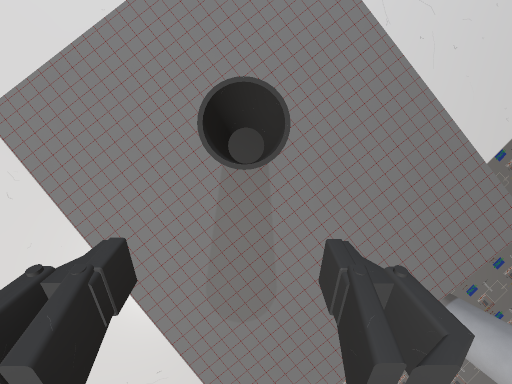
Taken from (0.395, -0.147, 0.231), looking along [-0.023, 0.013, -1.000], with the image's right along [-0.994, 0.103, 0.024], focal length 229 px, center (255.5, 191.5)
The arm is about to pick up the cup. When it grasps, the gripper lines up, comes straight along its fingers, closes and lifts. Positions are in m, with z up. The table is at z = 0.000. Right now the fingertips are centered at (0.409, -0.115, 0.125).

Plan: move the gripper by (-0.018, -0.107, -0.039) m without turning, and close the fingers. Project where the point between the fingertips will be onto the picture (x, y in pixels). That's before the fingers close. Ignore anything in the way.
(245, 69)

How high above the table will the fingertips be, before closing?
0.086 m

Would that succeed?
No

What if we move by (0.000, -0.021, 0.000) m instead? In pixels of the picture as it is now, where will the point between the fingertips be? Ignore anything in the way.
(223, 214)

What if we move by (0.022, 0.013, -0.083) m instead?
(212, 247)

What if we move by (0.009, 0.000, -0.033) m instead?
(217, 245)

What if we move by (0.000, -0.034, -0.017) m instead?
(224, 188)

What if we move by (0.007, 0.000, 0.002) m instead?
(212, 263)

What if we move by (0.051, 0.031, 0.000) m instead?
(123, 339)

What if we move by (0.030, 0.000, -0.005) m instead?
(166, 264)
